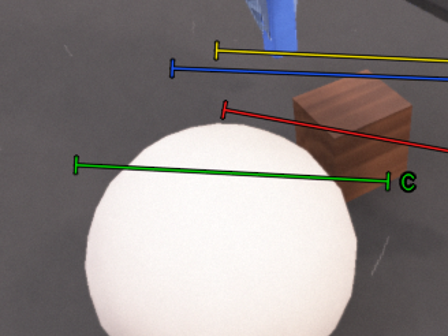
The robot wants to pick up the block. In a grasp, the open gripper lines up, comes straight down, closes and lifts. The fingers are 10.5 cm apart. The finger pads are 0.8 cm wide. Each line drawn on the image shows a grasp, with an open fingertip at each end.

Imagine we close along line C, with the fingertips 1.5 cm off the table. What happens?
A finger catches its edge, and pushes it aside.
